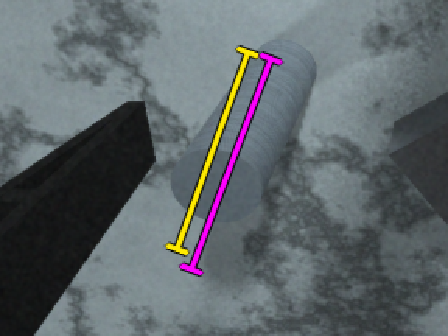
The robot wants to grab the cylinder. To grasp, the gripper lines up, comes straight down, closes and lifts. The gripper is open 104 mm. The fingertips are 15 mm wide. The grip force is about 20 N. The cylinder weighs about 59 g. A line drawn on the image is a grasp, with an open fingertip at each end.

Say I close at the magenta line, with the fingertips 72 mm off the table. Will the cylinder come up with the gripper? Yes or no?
Yes
